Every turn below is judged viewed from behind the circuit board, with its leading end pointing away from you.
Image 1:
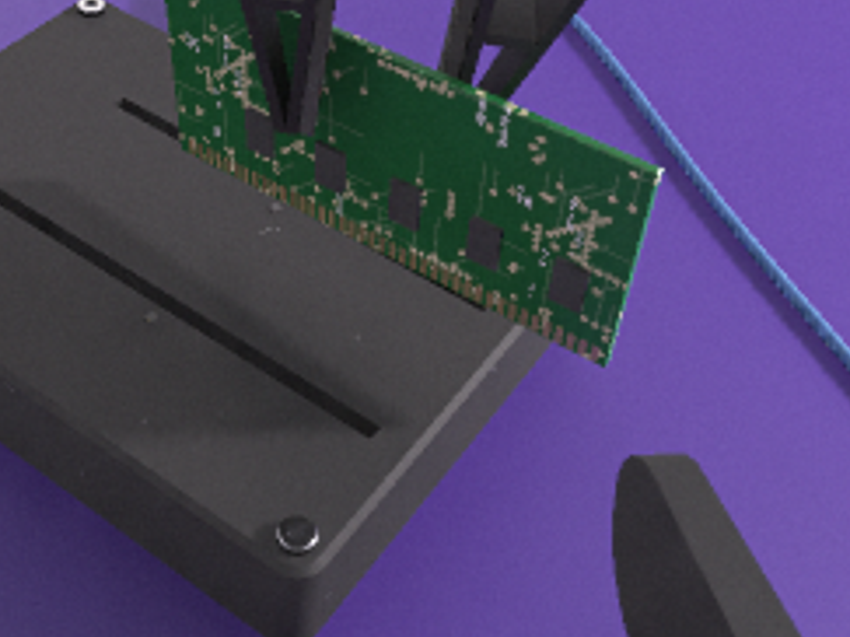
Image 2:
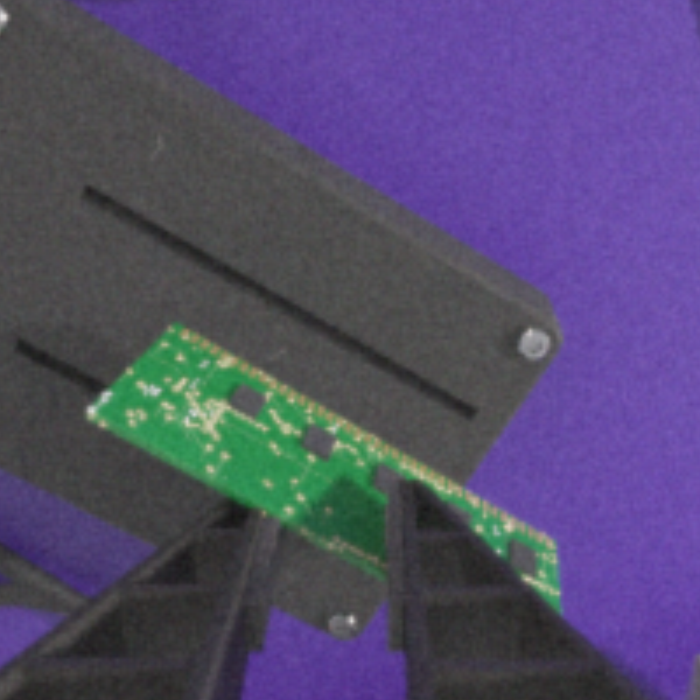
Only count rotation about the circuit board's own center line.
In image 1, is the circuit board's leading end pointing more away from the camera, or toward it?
away

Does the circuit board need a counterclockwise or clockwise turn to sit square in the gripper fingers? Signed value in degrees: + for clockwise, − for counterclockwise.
-29

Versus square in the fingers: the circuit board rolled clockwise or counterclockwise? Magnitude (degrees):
clockwise, 29 degrees
